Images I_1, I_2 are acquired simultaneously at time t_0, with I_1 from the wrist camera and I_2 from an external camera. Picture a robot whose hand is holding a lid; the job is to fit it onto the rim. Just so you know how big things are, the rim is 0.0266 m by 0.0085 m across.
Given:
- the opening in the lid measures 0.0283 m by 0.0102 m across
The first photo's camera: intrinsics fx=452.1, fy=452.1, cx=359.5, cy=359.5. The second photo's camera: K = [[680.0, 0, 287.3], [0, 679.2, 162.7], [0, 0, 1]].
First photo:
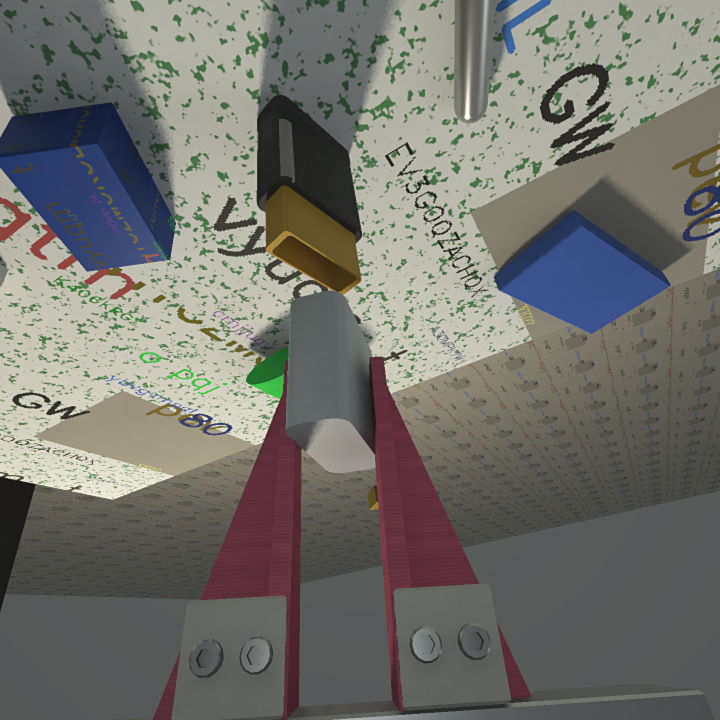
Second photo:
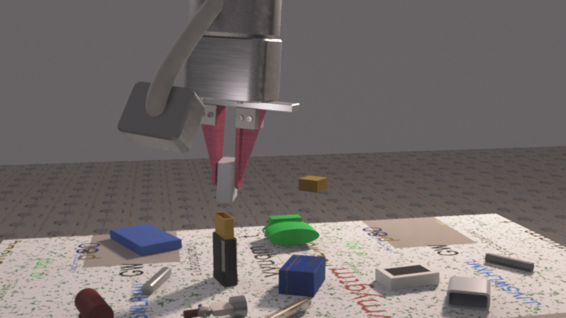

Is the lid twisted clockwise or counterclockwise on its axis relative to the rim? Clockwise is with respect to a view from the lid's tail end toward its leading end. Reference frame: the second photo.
Clockwise
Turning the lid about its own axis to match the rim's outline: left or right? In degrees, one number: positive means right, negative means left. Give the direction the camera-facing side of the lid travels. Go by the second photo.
28
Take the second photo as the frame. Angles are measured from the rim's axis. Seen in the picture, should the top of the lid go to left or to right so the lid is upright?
left
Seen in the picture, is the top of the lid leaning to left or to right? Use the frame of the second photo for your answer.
right
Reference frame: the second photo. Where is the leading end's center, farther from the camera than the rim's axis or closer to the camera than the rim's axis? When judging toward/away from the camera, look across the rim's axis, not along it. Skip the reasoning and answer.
Farther
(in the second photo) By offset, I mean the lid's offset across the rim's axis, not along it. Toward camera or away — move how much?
13 mm toward the camera.
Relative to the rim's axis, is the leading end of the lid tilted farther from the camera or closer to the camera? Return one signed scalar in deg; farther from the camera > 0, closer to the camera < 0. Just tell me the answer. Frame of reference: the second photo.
1
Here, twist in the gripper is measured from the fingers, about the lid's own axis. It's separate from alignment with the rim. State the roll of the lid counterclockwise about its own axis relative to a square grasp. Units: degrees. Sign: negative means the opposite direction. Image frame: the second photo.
16
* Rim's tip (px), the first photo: (316, 265)
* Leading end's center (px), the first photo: (334, 330)
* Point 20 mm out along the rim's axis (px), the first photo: (321, 327)
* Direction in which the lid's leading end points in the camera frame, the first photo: [-0.05, -0.84, 0.54]
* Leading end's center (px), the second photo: (226, 198)
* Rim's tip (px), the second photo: (224, 215)
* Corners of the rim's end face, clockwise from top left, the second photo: (214, 212), (223, 211), (234, 218), (224, 219)
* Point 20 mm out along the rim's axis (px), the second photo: (223, 192)
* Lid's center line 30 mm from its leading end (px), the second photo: (228, 164)
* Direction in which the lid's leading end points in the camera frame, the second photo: [-0.06, 0.98, 0.18]
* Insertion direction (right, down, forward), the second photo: [0.00, 0.99, 0.17]
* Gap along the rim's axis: 12 mm
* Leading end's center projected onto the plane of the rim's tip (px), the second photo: (227, 211)
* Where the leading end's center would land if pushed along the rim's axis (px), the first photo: (330, 297)
